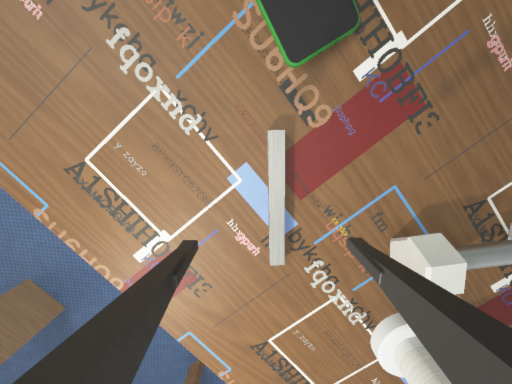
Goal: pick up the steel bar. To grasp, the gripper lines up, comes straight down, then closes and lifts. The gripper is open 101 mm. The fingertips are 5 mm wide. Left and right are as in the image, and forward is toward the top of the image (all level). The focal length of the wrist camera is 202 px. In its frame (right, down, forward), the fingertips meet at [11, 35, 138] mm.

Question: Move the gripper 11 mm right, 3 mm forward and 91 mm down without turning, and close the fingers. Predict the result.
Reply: It's held firmly, and lifts cleanly.

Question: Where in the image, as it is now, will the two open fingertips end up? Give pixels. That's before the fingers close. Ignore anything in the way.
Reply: [230, 202] and [320, 200]

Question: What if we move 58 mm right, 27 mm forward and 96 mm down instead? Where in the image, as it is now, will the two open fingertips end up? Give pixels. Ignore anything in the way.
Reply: [272, 180] and [363, 178]

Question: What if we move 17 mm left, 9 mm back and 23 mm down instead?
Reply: [185, 240] and [311, 238]

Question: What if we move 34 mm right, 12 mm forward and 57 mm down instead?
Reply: [250, 203] and [357, 202]

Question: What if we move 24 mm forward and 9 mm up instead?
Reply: [191, 215] and [356, 213]
